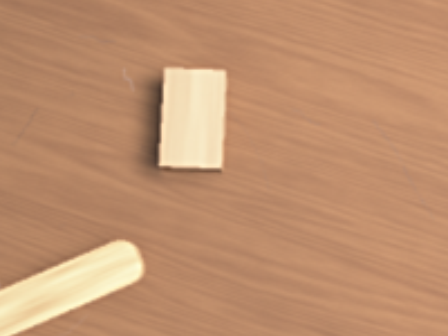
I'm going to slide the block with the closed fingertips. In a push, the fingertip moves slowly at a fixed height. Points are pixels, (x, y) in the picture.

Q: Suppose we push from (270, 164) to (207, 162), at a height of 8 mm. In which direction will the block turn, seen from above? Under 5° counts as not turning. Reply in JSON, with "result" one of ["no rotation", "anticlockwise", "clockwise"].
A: {"result": "clockwise"}
